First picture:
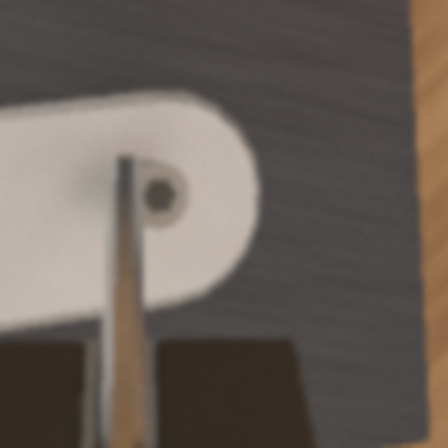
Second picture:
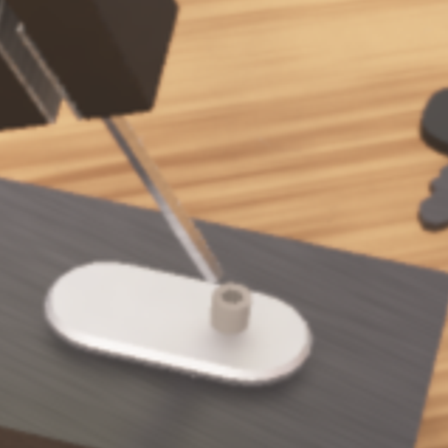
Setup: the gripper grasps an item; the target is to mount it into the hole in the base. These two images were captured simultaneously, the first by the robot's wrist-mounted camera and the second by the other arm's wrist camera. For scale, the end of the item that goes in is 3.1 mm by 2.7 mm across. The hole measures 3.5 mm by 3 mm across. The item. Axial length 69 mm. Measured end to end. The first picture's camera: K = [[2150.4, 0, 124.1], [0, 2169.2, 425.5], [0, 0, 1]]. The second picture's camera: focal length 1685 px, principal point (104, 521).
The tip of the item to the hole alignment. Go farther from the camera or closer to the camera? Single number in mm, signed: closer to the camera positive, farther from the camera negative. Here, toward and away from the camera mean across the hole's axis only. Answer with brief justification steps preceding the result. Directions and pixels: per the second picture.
The second picture: leading end at (215, 275), hole at (232, 296)
The first picture: leading end at (125, 167), hole at (159, 195)
Let g be the gap along the axis, d the offset away from the second picture's camera, and s the offset to the right in the second picture
s ≈ -2.8 mm
In the second picture it looks 2.8 mm out along the axis: 0.78 g + 0.63 d = 2.8
In the first picture it looks -1.7 mm across the axis (down is positive): -0.88 d - 0.47 s = -1.7
Solving: g = 0.8 mm, d = 3.4 mm
So: 3.4
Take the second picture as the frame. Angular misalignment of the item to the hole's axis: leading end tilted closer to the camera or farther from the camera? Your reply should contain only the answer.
farther
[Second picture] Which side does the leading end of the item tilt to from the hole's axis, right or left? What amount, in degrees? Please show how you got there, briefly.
Leading end at (215, 275)
30 mm back along its center line: (131, 146)
If it were straight, that would be at (234, 100)
The difference has a component of 96.4 px left
At about 7.44 px/mm, that's 96.4 / 7.44 = 13.0 mm
Its tail end leans asin(13.0 / 30) = 26° that way, so its leading end points right
So: 26 degrees right
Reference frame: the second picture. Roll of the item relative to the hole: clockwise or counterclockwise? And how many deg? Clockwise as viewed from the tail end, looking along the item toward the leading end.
Hard to tell from this view: somewhere between 15 degrees clockwise and 14 degrees counterclockwise. A closer look or another angle would help.
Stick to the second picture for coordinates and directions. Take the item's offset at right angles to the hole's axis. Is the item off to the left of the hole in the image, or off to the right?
It's off to the left.
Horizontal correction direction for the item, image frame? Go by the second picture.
right
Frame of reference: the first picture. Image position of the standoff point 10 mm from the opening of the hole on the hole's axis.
(205, 206)
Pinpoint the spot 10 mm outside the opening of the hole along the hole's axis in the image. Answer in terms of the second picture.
(238, 241)
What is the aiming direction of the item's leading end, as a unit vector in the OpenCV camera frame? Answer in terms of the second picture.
[0.42, 0.46, 0.78]
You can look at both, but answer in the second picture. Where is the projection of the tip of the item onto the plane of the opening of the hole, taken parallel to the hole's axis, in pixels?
(214, 279)
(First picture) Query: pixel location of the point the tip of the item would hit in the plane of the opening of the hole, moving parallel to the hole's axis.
(122, 166)
